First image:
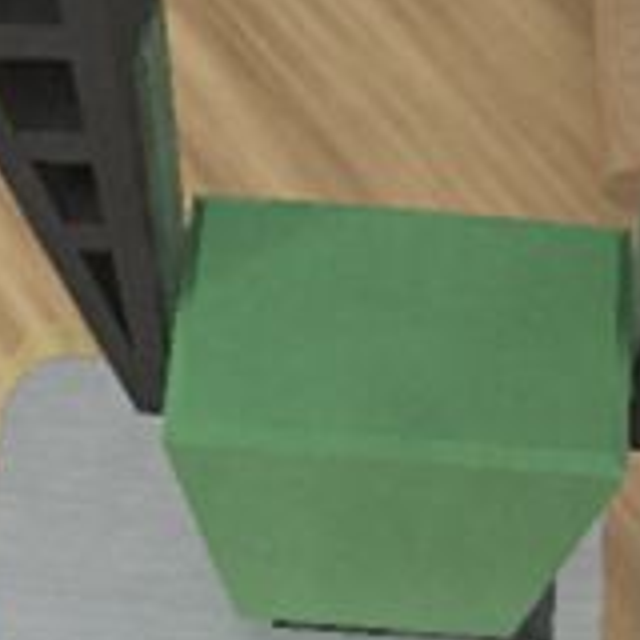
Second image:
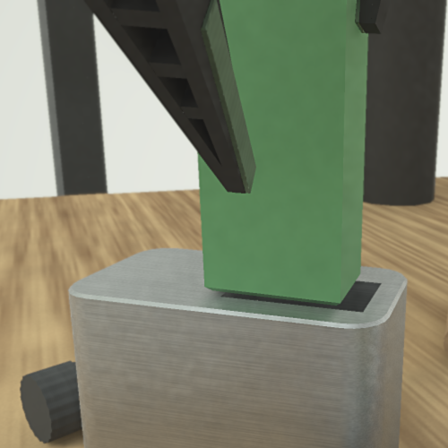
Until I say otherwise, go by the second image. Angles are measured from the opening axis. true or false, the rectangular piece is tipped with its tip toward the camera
false
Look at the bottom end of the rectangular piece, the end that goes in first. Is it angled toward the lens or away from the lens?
away
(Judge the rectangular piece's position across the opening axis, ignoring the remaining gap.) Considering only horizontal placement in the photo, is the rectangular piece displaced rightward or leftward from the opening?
It's displaced leftward.
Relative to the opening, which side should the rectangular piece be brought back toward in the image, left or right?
Right
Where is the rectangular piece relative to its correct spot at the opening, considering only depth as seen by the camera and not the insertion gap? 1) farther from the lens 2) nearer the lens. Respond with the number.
1
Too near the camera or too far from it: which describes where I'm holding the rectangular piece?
Too far from it.
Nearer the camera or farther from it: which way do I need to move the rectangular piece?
Nearer the camera.
